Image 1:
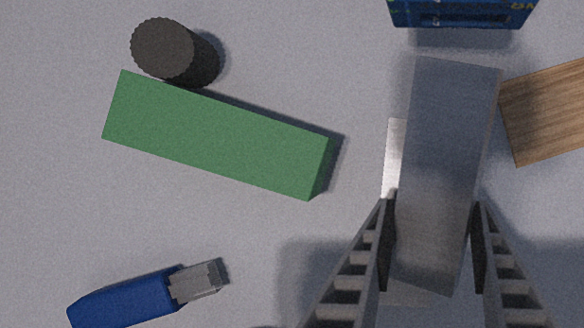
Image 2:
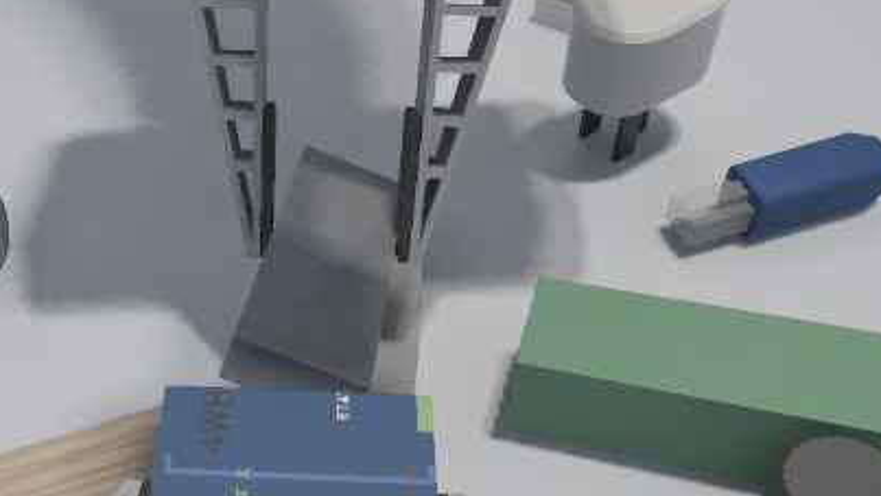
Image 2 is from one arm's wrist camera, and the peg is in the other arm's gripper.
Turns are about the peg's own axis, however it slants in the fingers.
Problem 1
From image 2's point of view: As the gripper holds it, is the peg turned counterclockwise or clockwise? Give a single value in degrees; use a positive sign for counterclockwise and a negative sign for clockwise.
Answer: -18
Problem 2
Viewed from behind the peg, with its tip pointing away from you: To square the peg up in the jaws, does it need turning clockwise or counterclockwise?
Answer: Clockwise
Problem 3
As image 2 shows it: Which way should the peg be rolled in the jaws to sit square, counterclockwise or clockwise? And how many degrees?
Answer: Counterclockwise, 18 deg
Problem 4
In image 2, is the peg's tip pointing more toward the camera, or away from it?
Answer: Toward
